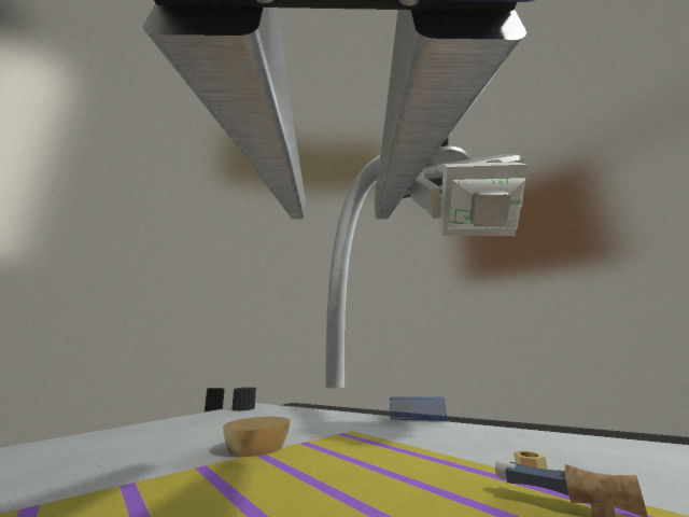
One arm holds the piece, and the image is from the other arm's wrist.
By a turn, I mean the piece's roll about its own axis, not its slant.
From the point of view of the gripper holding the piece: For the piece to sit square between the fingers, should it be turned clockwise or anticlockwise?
clockwise

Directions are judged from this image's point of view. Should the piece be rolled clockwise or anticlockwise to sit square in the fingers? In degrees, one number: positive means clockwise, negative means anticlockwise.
-7
